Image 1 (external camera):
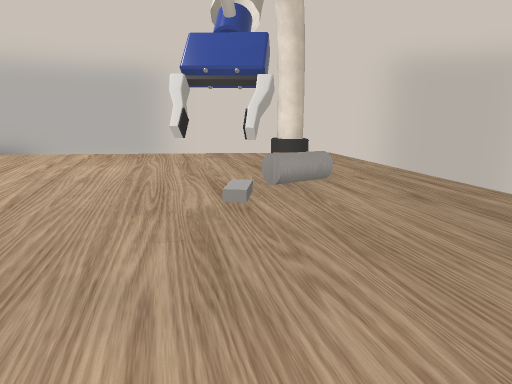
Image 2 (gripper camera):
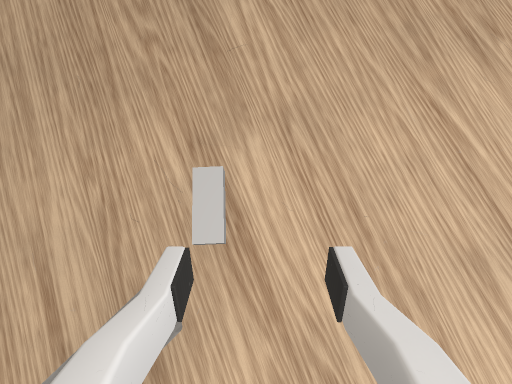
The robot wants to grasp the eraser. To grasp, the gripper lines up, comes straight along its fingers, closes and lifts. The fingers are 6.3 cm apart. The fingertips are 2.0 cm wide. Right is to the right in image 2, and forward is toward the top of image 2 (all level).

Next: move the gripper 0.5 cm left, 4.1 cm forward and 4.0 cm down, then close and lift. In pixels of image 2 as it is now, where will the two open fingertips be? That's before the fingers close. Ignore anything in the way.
(201, 197) and (299, 197)

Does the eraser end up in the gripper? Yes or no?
No

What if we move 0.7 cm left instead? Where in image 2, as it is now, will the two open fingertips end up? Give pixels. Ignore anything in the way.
(176, 263) and (310, 263)

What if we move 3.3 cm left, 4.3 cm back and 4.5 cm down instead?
(151, 338) and (257, 338)

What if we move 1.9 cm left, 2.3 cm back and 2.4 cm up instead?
(120, 329) and (293, 329)

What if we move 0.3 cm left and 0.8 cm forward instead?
(185, 246) and (318, 245)

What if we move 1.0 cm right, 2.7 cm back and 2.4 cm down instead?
(218, 315) and (336, 315)

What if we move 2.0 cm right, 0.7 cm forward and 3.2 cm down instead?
(239, 250) and (347, 249)

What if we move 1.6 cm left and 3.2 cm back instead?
(152, 337) and (294, 337)
